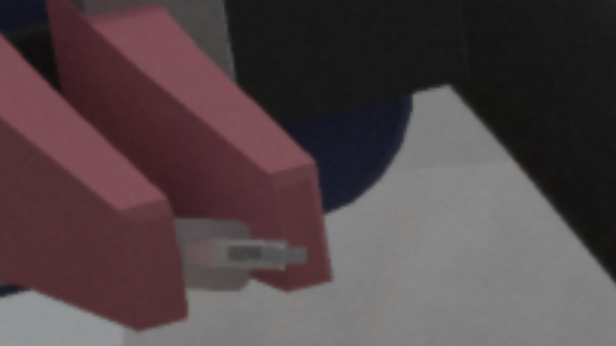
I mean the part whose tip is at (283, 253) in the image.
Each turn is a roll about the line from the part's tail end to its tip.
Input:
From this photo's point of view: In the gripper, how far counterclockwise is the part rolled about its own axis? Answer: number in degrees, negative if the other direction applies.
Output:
-16
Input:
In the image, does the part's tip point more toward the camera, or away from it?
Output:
Toward
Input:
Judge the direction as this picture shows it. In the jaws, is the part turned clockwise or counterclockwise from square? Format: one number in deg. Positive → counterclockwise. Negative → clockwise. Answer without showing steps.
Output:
-16
